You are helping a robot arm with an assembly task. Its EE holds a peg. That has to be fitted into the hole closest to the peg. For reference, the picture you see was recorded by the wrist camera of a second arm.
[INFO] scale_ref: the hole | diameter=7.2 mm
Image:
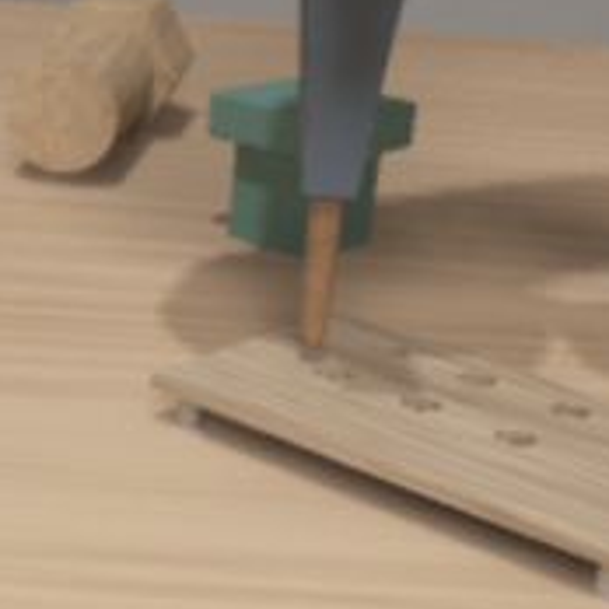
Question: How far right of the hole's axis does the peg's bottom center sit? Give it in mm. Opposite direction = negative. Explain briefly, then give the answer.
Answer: Bottom at (311, 346), hole at (332, 372)
Gap along the axis ≈ 4.1 mm
Pushed straight in, it lands at (309, 367)
Its miss has a component of 24.3 px left
Scale that way ≈ 5.44 px/mm
Offset = 24.3 / 5.44 = 4.5 mm
Final answer: -4.5
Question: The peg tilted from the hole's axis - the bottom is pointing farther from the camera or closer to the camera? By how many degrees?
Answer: 10° closer
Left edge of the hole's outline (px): (313, 370)
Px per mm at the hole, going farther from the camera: 1.9
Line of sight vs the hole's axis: 70°
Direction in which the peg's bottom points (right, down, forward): [-0.07, 0.95, 0.30]
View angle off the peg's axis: 81°
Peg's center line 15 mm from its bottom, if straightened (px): (321, 267)
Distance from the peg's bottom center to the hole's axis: 4.6 mm
